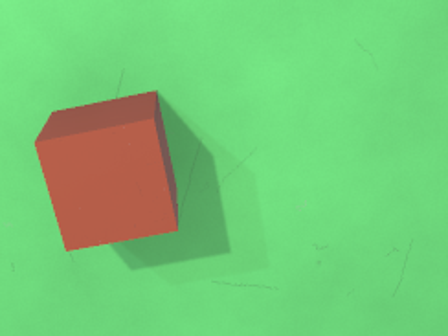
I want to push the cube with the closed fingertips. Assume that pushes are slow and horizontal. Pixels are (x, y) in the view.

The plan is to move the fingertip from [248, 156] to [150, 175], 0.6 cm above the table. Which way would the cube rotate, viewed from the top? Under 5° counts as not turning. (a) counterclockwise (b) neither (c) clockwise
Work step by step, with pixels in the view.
In the view, it goes mostly left.
The center of mass is at [112, 168]. Projected to the push's height, it's at [115, 157].
The push's line passes below the center of mass.
Pushing left, below the center of mass, turns it clockwise.
Answer: c
